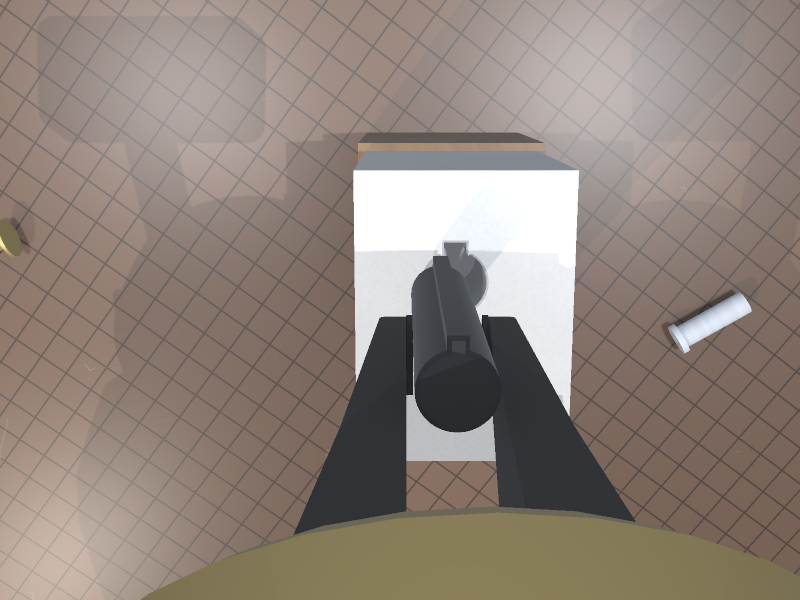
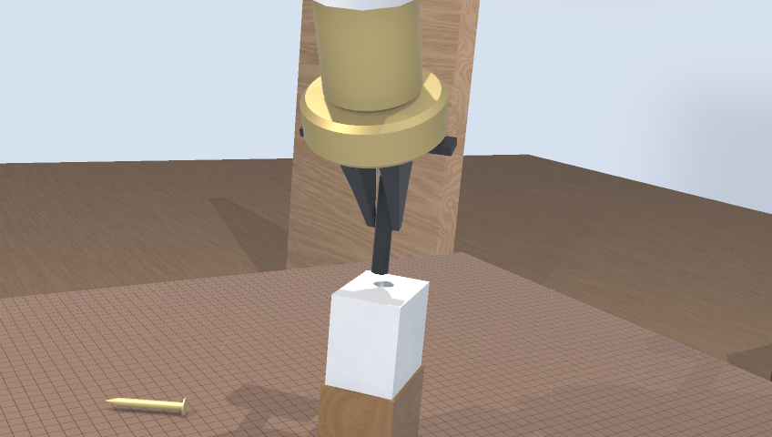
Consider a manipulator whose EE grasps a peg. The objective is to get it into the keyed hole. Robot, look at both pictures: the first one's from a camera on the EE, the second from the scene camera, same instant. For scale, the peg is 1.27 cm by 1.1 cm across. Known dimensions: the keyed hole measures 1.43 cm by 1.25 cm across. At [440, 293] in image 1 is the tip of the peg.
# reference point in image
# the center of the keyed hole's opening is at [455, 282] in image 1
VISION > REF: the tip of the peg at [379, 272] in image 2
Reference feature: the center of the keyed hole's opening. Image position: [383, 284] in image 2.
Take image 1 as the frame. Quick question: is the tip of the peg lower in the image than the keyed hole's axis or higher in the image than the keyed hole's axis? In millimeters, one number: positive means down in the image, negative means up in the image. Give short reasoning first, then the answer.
Tip at [440, 293], keyed hole at [455, 282]
Gap along the axis ≈ 7.1 mm
Pushed straight in, it lands at [438, 285]
Its miss has a component of 2.7 px down in the image
Scale that way ≈ 4.97 px/mm
Offset = 2.7 / 4.97 = 0.5 mm
Answer: 0.5

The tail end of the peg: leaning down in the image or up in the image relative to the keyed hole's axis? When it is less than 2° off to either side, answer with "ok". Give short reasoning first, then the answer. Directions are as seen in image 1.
Tip at [440, 293]
50 mm back along its center line: [453, 366]
If it were straight, that would be at [453, 370]
The difference has a component of 3.8 px up in the image
At about 6.99 px/mm, that's 3.8 / 6.99 = 0.5 mm
Its tail end leans asin(0.5 / 50) = 1° that way, so its tip points down in the image
Answer: ok

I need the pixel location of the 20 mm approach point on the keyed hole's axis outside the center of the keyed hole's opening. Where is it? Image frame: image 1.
[460, 305]

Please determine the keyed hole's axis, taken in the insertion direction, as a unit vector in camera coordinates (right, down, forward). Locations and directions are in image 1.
[0.00, -0.21, 0.98]

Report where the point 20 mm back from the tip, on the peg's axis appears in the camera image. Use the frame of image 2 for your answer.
[382, 241]

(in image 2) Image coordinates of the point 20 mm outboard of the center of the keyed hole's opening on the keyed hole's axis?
[386, 253]

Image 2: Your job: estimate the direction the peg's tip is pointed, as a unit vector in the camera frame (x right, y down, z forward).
[-0.09, 0.97, 0.21]

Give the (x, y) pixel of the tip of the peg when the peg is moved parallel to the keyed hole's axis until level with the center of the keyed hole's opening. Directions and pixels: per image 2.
[378, 283]
